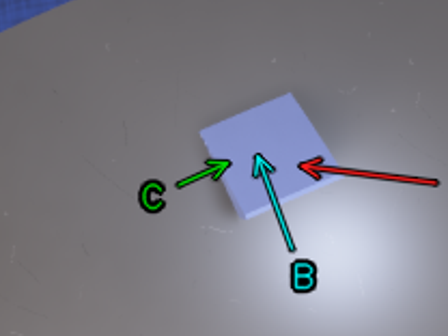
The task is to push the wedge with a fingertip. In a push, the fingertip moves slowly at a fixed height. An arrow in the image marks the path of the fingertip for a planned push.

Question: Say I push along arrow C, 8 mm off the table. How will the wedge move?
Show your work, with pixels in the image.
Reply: The push goes from (178, 185) to (227, 163).
In the image, it goes mostly right.
The center of mass is at (273, 165).
The push's line passes above the center of mass.
Pushing right, above the center of mass, turns it clockwise.
Answer: It slides, and turns clockwise by about 10° (seen from above).
